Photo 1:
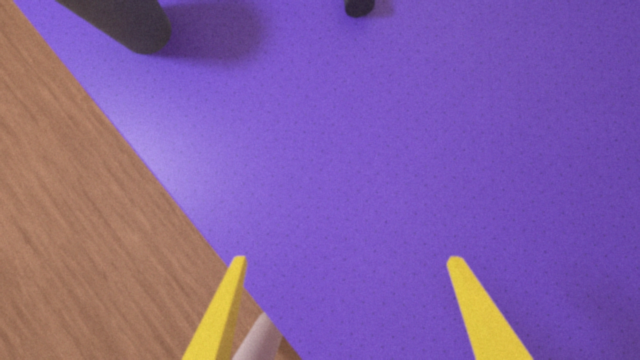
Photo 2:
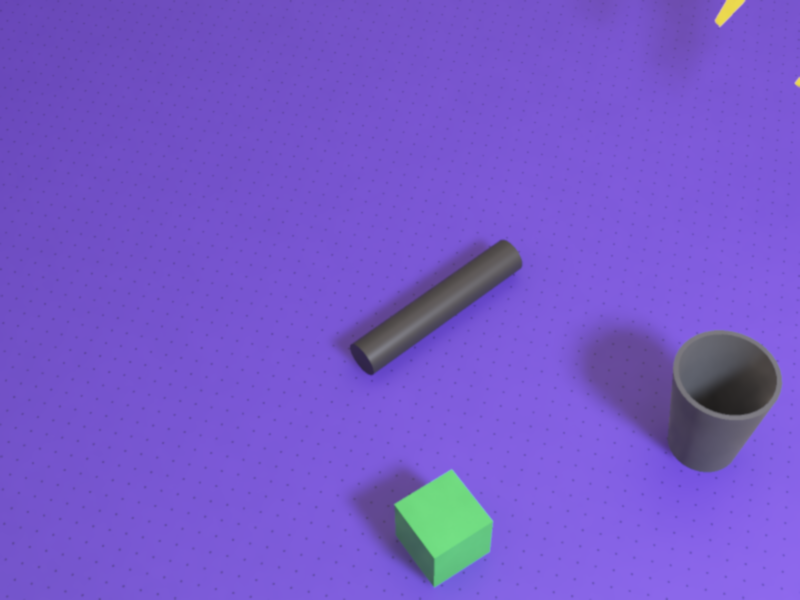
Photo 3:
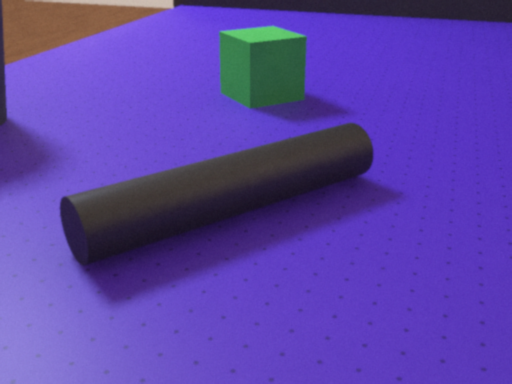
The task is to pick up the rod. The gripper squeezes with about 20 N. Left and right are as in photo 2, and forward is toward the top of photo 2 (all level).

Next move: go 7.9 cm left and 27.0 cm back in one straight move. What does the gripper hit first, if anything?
Nothing
